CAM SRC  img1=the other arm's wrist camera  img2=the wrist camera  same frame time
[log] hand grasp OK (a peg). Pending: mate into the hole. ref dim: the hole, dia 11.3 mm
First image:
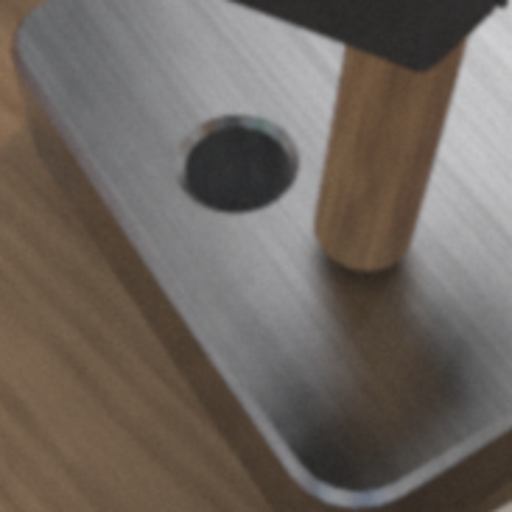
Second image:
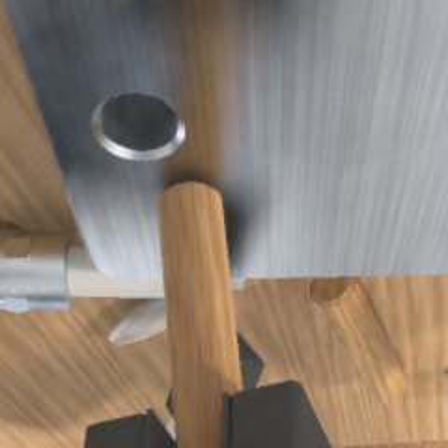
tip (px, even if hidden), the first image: x=361, y=234
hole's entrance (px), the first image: x=236, y=162
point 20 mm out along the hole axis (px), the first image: x=227, y=34
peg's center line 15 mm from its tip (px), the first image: x=384, y=139
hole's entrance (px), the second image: x=138, y=128
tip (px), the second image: x=188, y=198
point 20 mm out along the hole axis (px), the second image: x=130, y=250
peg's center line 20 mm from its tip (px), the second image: x=199, y=311
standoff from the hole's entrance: 1 mm
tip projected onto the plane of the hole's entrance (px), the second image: x=188, y=195
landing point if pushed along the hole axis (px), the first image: x=361, y=236

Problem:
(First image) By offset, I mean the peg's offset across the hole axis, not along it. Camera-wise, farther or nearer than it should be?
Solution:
Nearer

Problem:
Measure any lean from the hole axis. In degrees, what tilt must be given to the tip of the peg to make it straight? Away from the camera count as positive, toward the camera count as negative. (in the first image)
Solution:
+2°

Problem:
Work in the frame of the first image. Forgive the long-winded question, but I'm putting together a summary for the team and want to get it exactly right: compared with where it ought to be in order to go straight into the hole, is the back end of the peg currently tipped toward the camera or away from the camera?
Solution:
Away

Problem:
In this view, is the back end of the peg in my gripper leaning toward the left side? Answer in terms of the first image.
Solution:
No

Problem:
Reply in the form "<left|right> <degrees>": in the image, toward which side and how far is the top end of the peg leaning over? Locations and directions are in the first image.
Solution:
right 6
